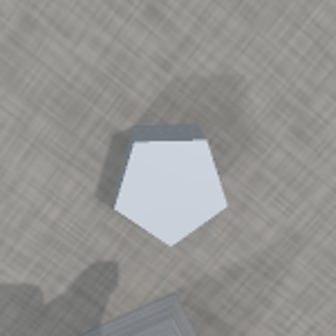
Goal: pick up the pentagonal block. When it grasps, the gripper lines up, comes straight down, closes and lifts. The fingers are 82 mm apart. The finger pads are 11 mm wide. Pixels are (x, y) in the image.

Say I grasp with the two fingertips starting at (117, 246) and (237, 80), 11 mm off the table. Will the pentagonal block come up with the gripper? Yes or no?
Yes
